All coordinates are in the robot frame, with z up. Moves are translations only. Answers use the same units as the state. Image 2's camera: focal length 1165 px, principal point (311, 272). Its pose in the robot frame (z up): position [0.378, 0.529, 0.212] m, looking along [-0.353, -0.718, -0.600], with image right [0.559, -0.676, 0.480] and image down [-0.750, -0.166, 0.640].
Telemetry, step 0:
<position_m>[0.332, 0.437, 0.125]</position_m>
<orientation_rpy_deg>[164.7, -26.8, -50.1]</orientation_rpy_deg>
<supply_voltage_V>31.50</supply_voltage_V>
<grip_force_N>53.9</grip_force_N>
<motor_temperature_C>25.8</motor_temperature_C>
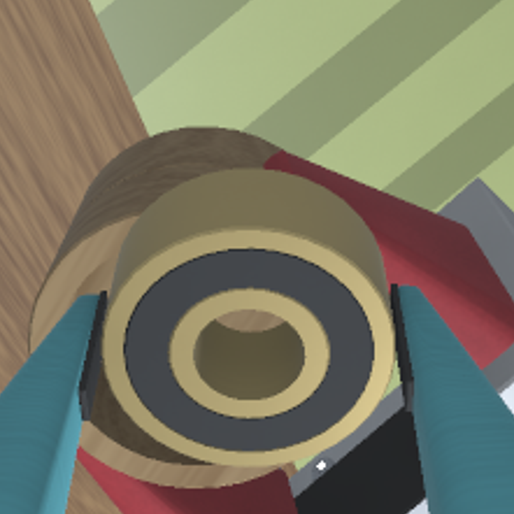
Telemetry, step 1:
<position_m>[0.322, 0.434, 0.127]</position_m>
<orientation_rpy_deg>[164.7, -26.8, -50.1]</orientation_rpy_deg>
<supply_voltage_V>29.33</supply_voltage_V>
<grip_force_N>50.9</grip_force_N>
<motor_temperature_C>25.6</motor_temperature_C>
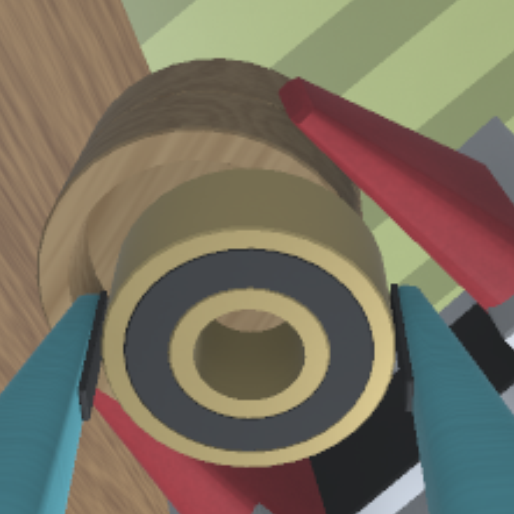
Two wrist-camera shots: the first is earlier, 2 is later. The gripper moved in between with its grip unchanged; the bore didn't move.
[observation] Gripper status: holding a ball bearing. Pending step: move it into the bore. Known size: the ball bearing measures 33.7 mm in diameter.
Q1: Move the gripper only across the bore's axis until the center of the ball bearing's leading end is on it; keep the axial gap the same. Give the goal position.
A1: [0.318, 0.438, 0.124]
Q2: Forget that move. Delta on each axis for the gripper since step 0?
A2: [-0.010, -0.003, 0.002]
